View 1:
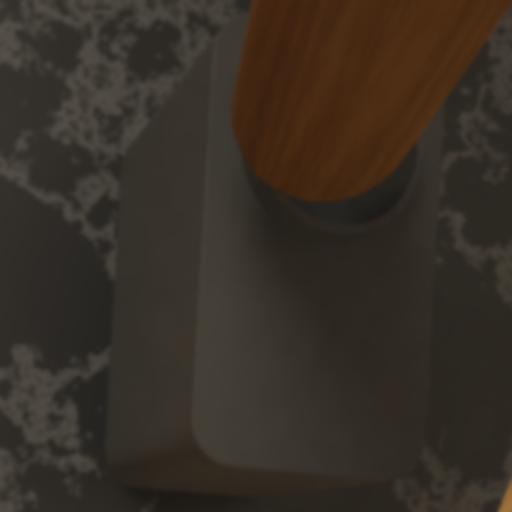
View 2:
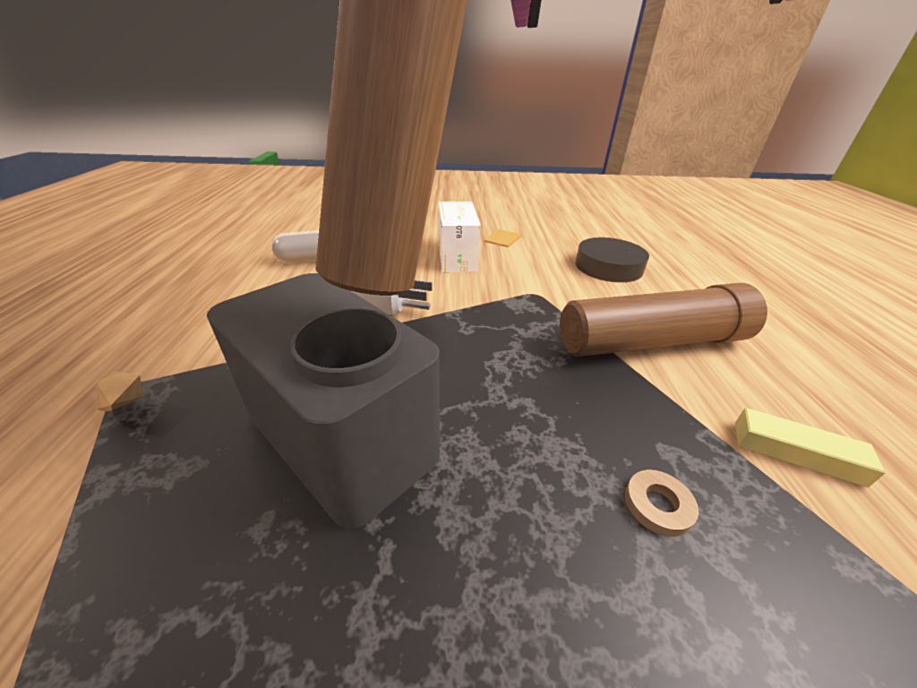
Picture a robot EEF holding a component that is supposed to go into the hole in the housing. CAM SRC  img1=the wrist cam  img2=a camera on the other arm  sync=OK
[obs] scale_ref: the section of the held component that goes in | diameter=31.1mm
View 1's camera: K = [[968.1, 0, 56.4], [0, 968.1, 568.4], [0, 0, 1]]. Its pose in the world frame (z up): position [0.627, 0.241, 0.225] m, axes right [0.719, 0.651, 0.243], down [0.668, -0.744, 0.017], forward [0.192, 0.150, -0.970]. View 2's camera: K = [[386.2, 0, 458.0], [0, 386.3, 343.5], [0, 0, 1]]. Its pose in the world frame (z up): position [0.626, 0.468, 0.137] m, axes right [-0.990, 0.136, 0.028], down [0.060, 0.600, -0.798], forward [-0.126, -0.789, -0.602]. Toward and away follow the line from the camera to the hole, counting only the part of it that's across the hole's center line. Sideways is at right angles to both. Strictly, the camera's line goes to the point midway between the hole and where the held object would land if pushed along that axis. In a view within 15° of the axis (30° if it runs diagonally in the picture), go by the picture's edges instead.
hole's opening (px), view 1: (341, 138)
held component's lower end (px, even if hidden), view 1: (323, 112)
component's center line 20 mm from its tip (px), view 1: (348, 53)
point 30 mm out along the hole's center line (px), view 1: (443, 58)
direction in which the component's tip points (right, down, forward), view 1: [0.09, -0.04, 1.00]
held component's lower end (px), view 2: (365, 281)
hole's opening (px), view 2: (347, 336)
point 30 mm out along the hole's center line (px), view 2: (331, 249)
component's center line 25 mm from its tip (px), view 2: (376, 202)
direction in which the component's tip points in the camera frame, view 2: [-0.22, 0.91, 0.36]
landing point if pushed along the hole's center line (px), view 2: (370, 318)
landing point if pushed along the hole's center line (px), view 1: (283, 146)
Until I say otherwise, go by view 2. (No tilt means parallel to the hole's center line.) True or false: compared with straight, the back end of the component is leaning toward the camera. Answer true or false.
false
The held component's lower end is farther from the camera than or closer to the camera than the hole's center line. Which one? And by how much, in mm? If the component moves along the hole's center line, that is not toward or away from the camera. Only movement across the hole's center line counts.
8.8 mm farther
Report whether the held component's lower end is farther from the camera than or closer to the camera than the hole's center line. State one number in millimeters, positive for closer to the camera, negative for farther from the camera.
-8.8
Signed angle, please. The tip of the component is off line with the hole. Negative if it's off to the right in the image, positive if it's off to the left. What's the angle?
15°
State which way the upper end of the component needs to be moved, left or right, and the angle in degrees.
Left, 15 degrees
